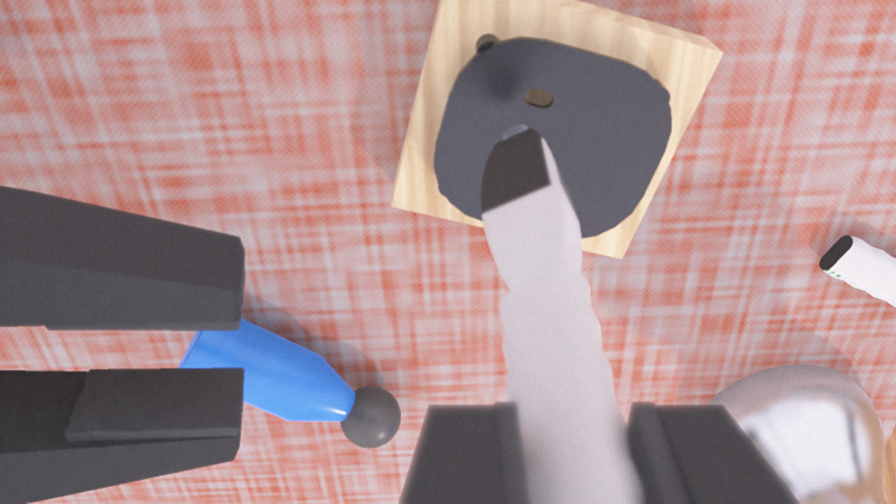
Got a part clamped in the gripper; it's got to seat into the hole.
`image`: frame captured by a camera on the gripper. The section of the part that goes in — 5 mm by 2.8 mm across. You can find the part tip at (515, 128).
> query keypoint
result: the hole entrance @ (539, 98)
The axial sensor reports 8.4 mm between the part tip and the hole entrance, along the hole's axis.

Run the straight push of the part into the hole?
No. Twist the part 42 degrees clockwise, as seen from its rear end. Shift the part 0.58 cm right and 0.08 cm toward the camera. Then push it straight in.

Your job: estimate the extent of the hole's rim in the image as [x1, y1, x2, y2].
[524, 88, 553, 108]

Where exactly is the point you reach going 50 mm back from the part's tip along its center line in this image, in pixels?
(544, 298)

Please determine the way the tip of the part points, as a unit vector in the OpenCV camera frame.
[0.01, -0.57, 0.82]

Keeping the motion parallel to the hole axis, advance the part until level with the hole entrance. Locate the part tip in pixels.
(511, 111)

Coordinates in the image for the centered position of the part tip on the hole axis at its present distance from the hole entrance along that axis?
(544, 114)

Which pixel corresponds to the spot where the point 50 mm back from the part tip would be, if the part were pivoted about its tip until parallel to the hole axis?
(553, 288)
